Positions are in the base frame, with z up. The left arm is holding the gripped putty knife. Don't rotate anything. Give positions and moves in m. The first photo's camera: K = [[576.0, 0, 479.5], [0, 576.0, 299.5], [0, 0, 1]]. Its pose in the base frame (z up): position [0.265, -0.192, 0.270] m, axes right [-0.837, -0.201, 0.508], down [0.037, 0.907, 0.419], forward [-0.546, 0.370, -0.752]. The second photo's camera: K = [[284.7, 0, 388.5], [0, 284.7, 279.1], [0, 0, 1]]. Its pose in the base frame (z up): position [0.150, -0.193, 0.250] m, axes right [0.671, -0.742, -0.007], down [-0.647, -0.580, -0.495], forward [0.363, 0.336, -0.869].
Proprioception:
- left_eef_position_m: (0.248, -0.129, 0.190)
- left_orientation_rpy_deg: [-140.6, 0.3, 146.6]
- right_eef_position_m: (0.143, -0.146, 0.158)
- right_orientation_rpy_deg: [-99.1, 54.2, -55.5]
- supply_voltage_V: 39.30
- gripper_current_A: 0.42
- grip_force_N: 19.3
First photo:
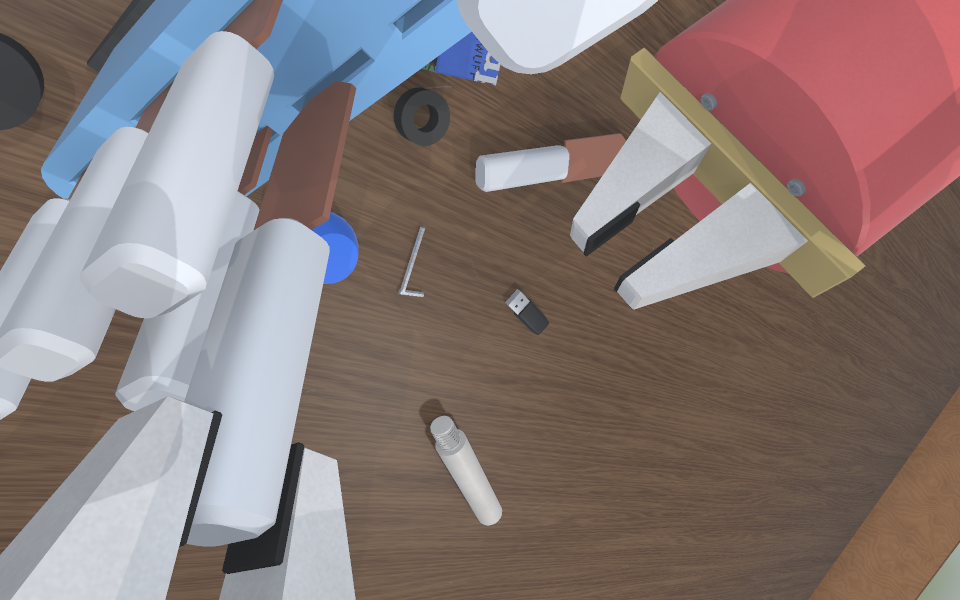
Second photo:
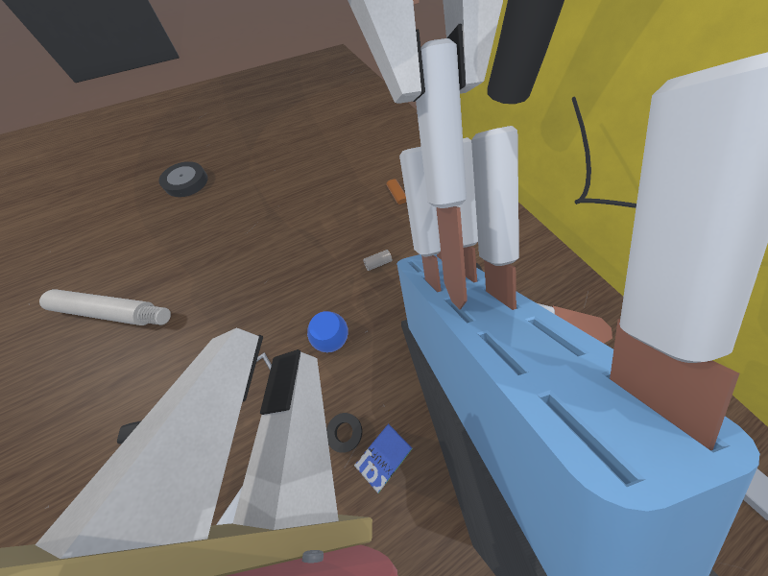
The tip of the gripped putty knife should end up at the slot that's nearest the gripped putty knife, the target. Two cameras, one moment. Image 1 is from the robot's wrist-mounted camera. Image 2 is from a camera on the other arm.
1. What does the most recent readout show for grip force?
19.3 N
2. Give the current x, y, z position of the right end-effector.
(0.143, -0.146, 0.158)
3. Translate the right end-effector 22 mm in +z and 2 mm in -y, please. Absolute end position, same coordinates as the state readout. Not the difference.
(0.143, -0.148, 0.180)
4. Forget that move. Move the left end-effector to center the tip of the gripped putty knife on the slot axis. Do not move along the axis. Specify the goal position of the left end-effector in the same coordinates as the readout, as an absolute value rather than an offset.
(0.247, -0.130, 0.191)
